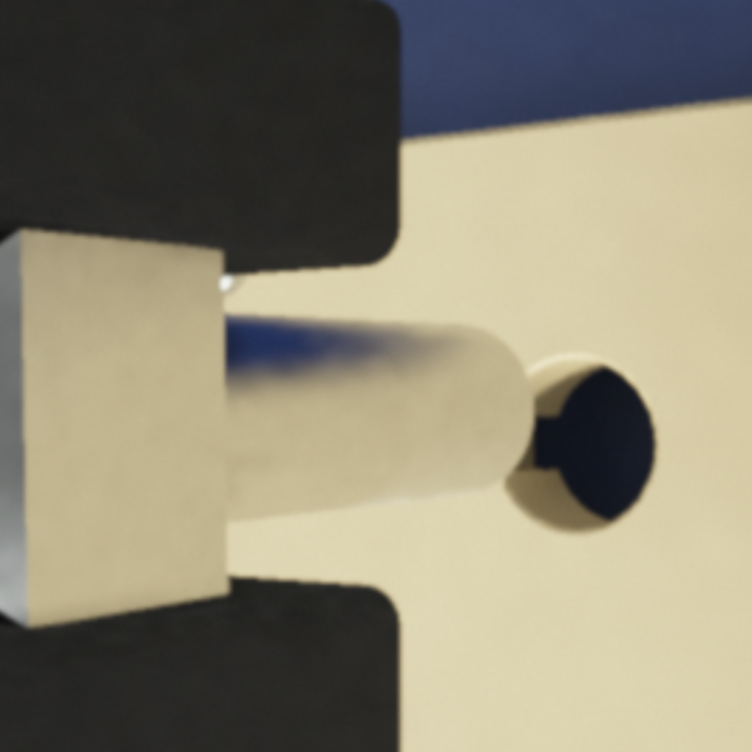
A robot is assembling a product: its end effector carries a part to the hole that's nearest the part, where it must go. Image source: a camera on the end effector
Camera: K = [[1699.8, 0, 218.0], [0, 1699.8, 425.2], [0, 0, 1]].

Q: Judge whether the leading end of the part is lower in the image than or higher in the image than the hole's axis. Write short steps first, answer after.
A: Tip at x=455, y=409, hole at x=573, y=444
Gap along the axis ≈ 12.2 mm
Pushed straight in, it lands at x=580, y=411
Its miss has a component of 32.8 px up in the image
Scale that way ≈ 20.12 px/mm
Offset = 32.8 / 20.12 = 1.6 mm
=> higher

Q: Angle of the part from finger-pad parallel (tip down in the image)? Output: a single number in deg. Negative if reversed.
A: -1

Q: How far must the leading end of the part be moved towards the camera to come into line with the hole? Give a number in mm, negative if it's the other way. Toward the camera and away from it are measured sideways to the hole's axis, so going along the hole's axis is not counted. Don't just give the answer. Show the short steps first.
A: Tip at x=455, y=409, hole at x=573, y=444
Gap along the axis ≈ 12.2 mm
Pushed straight in, it lands at x=580, y=411
Its miss has a component of 7.4 px closer to the camera
Scale that way ≈ 18.45 px/mm
Offset = 7.4 / 18.45 = 0.4 mm
=> -0.4

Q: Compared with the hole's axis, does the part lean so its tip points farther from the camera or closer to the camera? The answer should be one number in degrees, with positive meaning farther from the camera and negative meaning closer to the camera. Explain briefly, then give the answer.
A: Tip at x=455, y=409
20 mm back along its center line: x=175, y=419
If it were straight, that would be at x=163, y=405
The difference has a component of 11.3 px closer to the camera
At about 22.2 px/mm, that's 11.3 / 22.2 = 0.5 mm
Its tail end leans asin(0.5 / 20) = 1° that way, so its tip points farther from the camera
=> 1

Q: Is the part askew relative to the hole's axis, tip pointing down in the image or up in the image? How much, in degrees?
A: up, 1 deg

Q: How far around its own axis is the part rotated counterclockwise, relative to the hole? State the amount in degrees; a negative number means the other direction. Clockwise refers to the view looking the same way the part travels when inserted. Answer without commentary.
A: 0

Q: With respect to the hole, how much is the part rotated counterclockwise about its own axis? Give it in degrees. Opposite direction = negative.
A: 0

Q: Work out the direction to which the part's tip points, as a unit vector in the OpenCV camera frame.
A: [0.60, -0.02, 0.80]

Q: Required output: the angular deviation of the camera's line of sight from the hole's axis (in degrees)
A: 26 deg

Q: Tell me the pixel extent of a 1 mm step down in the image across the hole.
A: 20.1
